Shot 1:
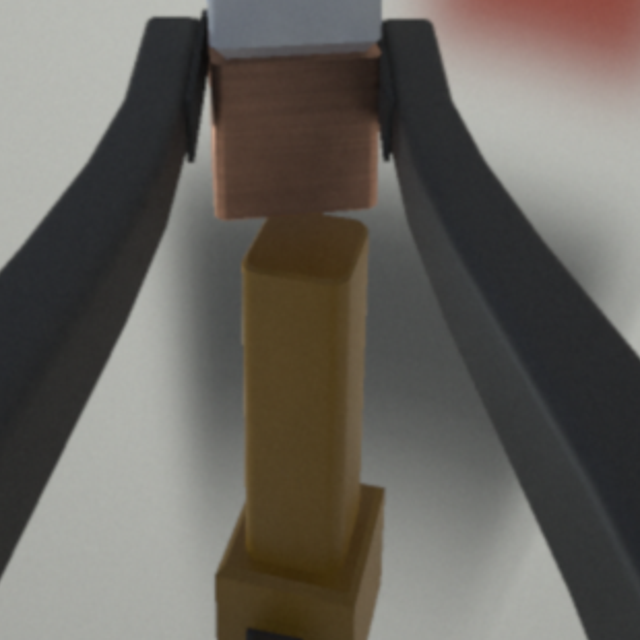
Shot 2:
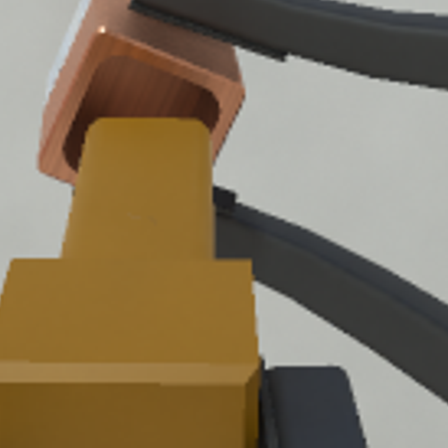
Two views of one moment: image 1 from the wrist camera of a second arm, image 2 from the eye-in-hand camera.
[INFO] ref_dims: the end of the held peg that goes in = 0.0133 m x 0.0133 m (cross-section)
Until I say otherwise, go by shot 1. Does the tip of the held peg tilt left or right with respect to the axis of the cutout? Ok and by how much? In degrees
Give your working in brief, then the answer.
Tip at [307, 241]
50 mm back along its center line: [304, 551]
If it were straight, that would be at [306, 569]
The difference has a component of 2.6 px left
At about 7.37 px/mm, that's 2.6 / 7.37 = 0.4 mm
Its back end leans asin(0.4 / 50) = 0° that way
Answer: 0 degrees
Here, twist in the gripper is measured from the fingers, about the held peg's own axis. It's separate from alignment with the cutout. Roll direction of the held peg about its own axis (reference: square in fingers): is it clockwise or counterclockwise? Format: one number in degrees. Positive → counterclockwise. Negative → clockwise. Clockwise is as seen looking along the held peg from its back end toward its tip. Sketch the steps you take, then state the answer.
Across its tip, its midline runs from [258, 234] to [356, 249]
Square in the fingers, that would run from [258, 234] to [356, 249]
So it's rolled about 0°
Answer: 0
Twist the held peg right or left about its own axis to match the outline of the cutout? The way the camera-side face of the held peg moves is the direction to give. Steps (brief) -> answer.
Across its tip, its midline runs from [258, 234] to [356, 249]
Matched to the cutout, that would run from [256, 246] to [357, 237]
So it's rolled about 23° left
Answer: Right
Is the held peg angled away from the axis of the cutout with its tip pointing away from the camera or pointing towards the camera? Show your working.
Tip at [307, 241]
50 mm back along its center line: [304, 551]
If it were straight, that would be at [306, 569]
The difference has a component of 17.4 px away from the camera
At about 6.33 px/mm, that's 17.4 / 6.33 = 2.7 mm
Its back end leans asin(2.7 / 50) = 3° that way, so its tip points towards the camera
Answer: Towards
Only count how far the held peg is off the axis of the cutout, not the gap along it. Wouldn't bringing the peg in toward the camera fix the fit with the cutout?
No
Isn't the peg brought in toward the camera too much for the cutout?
Yes
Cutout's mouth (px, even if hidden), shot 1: [290, 176]
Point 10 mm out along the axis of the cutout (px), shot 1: [290, 250]
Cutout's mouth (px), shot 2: [141, 130]
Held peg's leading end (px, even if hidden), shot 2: [148, 175]
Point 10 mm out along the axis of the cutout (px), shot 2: [143, 161]
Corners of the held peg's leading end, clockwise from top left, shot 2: [90, 120], [207, 122], [205, 230], [91, 228]
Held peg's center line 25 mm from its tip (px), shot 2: [140, 265]
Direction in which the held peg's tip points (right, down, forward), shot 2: [-0.05, -0.36, 0.93]
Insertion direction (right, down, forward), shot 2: [-0.10, -0.38, 0.92]
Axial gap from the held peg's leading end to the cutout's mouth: 8.1 mm
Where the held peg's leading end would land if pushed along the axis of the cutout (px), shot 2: [147, 150]
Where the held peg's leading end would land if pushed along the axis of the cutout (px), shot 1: [307, 182]
